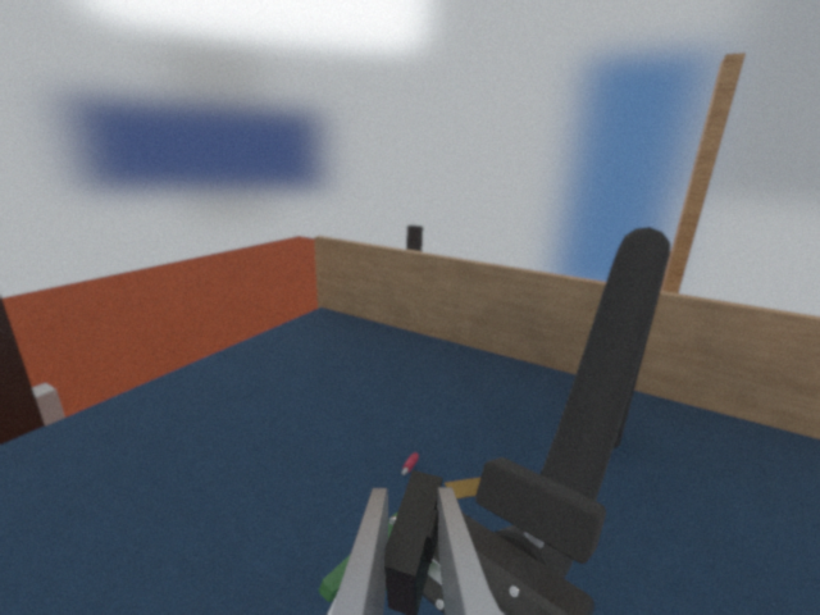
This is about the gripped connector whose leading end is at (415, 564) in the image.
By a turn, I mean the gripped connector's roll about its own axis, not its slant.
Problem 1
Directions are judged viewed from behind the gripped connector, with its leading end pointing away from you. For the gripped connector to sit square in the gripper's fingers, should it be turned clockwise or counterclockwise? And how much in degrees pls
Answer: 18° counterclockwise
